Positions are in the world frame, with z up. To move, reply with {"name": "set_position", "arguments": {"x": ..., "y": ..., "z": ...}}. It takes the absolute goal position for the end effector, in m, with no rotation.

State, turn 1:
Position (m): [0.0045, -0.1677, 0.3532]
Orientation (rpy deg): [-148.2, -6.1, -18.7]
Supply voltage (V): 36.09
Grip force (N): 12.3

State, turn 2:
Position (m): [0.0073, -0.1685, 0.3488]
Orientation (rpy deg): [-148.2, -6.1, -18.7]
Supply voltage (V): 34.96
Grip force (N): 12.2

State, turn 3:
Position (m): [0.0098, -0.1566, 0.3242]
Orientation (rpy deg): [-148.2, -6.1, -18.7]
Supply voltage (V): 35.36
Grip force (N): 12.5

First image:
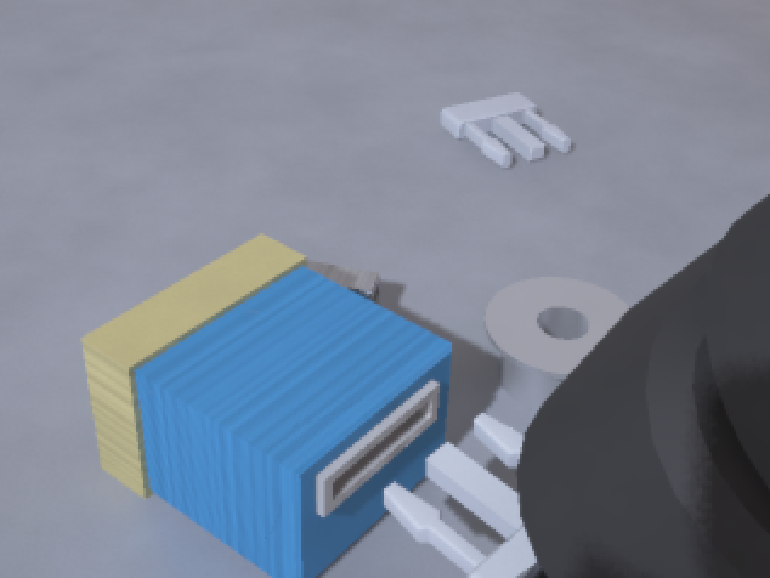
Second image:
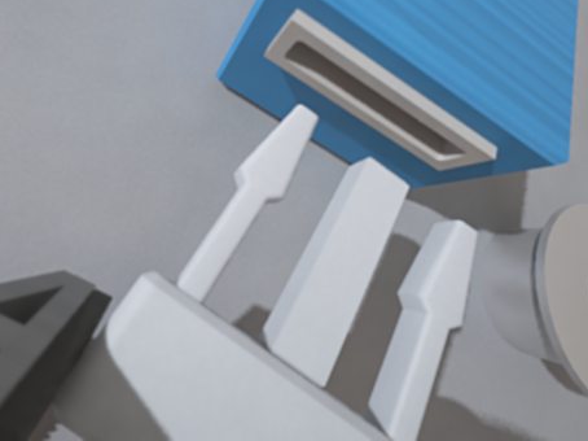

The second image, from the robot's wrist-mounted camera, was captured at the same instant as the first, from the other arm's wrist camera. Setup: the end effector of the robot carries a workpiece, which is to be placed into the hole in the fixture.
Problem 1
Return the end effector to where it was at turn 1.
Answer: {"name": "set_position", "arguments": {"x": 0.0045, "y": -0.1677, "z": 0.3532}}

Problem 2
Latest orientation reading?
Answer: [-148.2, -6.1, -18.7]
